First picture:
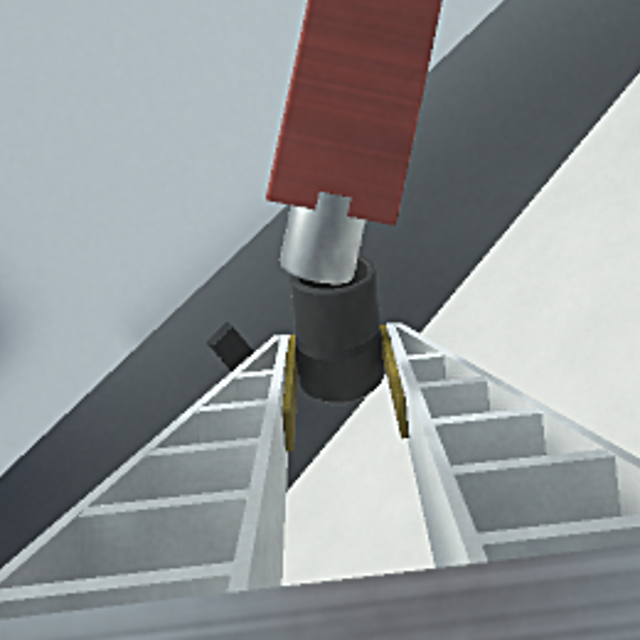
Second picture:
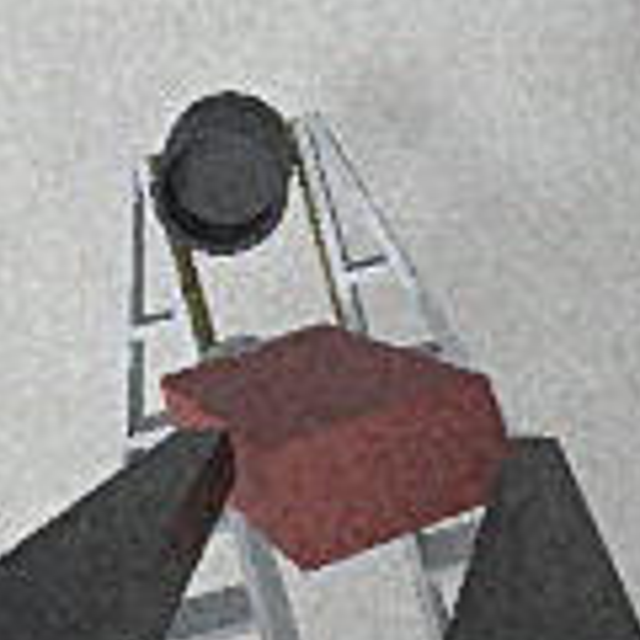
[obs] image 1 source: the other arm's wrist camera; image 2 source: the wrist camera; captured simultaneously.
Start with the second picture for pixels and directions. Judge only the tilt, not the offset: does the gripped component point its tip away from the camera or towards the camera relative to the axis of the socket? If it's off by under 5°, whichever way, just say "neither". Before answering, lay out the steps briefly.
Tip at (241,383)
50 mm back along its center line: (332,435)
If it were straight, that would be at (209,558)
The difference has a component of 132.7 px towards the camera
At about 9.53 px/mm, that's 132.7 / 9.53 = 13.9 mm
Its back end leans asin(13.9 / 50) = 16° that way, so its tip points away from the camera
Final answer: away
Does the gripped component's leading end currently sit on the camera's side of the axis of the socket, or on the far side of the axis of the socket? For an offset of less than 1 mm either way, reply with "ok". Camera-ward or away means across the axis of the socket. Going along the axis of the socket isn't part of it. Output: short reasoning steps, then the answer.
The second picture: tip at (241,383), socket at (219,191)
The first picture: tip at (316,270), socket at (332,270)
Let g be the gap along the axis, d the offset away from the second picture's camera, and s the offset to the right in the second picture
s ≈ 7.9 mm
In the second picture it looks 22.0 mm out along the axis: 0.25 g + 0.97 d - 0.06 s = 22.0
In the first picture it looks 0.3 mm out along the axis: 0.9 g - 0.38 d - 0.21 s = 0.3
Solving: g = 10.8 mm, d = 20.4 mm
Final answer: far side
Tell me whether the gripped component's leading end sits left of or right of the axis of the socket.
right
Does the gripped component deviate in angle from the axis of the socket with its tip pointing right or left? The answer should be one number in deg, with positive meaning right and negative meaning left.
-10
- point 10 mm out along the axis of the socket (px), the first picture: (328,222)
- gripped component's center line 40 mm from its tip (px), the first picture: (366,29)
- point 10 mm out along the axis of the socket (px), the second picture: (213,211)
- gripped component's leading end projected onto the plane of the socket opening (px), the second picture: (247,354)
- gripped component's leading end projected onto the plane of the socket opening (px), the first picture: (321,332)
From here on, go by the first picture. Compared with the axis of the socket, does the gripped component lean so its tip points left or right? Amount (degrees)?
left, 17°
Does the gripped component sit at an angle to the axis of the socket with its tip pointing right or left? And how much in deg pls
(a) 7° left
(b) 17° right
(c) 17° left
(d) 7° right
c
